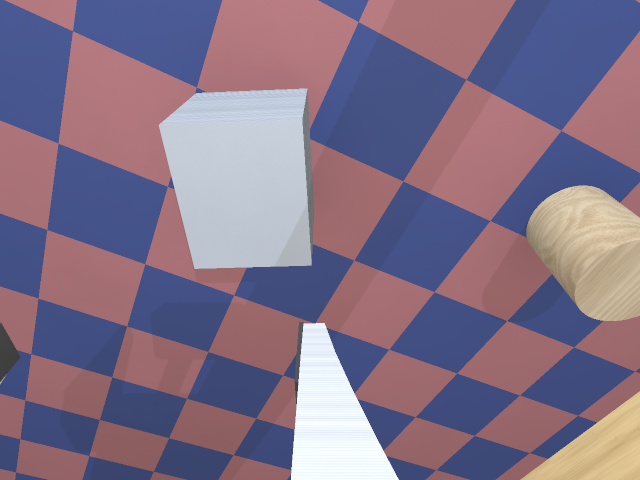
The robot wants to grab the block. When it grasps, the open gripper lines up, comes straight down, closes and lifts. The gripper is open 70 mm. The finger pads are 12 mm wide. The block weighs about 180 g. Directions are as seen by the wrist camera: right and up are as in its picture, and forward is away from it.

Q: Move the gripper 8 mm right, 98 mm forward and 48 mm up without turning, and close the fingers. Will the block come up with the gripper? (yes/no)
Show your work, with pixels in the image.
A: Open fingertips: (179, 191) and (325, 190)
Their height above the table: 31 mm
Way in: clear.
The fingers overlap it by 23 mm from their tips.
Width at the pads: 54 mm
Once gripped, the pads press on it head-on.
Weight: about 180 g
Center of mass: (252, 176), 6 mm horizontally from the middle of where it's gripped
The pads can hold that.
Answer: yes

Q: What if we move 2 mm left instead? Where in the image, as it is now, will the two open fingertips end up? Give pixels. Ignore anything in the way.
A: (3, 339) and (291, 339)

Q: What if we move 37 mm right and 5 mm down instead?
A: (162, 361) and (452, 360)

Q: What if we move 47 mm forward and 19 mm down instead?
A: (110, 359) and (306, 359)
